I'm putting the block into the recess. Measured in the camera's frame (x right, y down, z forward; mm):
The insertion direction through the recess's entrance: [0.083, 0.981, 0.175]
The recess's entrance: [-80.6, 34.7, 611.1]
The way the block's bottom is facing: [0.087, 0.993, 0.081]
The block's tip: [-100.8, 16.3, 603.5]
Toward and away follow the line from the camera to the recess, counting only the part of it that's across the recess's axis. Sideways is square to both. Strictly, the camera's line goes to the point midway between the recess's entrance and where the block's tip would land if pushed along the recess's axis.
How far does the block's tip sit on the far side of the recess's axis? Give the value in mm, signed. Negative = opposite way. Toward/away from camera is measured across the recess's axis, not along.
-1.1
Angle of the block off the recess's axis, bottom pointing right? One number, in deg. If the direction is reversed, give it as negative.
-1
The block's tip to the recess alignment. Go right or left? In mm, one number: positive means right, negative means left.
19.0
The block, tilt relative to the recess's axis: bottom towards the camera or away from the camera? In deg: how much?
Towards, 5°
